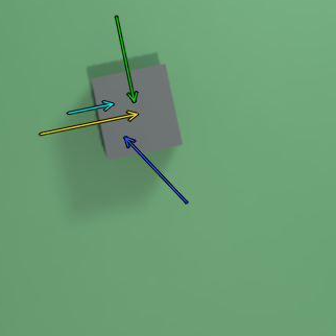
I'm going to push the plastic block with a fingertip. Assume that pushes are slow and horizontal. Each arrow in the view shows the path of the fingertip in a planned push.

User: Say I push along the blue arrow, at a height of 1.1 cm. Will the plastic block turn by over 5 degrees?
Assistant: Yes
